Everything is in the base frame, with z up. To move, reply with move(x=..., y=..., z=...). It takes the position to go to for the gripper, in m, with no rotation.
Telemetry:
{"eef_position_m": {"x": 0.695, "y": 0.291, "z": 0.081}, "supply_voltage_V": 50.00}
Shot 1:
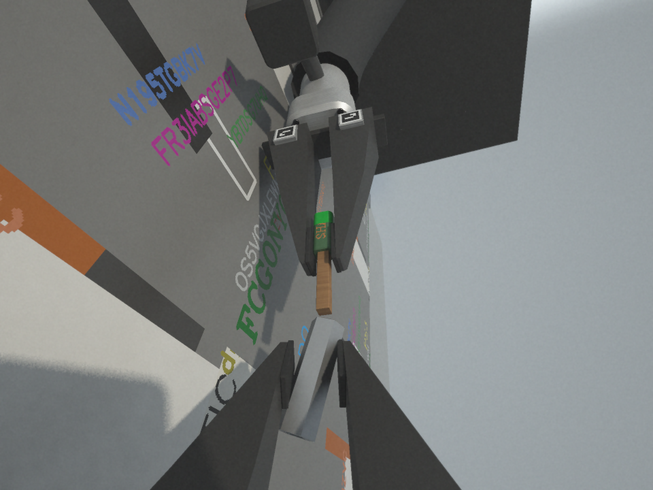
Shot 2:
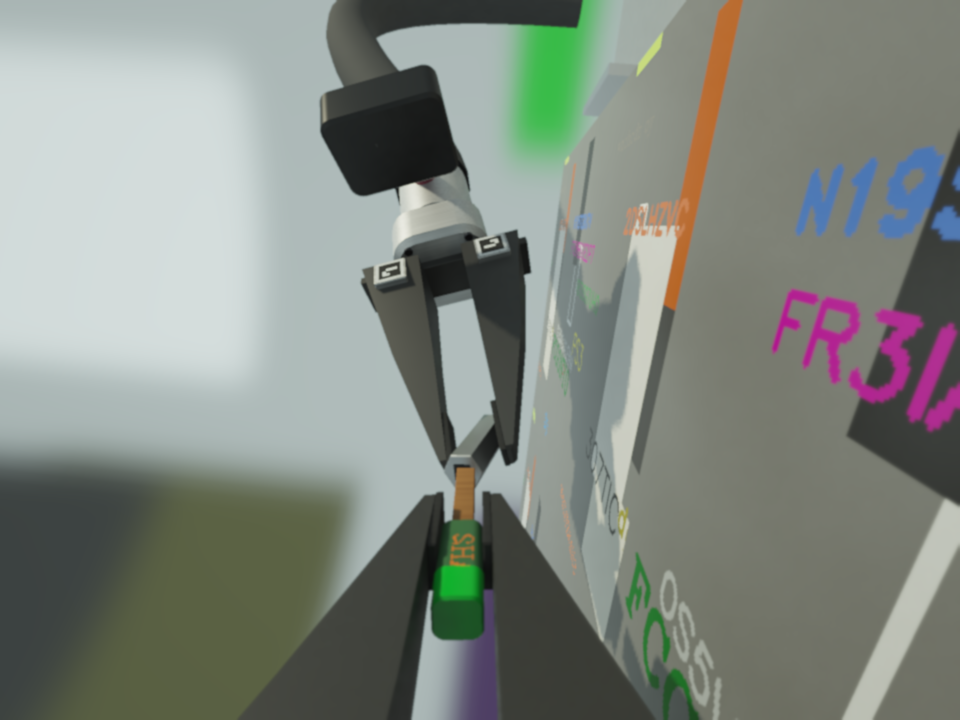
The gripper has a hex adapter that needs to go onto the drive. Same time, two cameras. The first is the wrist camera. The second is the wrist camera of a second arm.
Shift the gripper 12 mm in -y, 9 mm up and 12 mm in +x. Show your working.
Now at {"x": 0.695, "y": 0.291, "z": 0.081}
Move by {"x": 0.012, "y": -0.012, "z": 0.009}
x: 0.695 + 0.012 = 0.707
y: 0.291 - 0.012 = 0.279
z: 0.081 + 0.009 = 0.090
=> move(x=0.707, y=0.279, z=0.090)
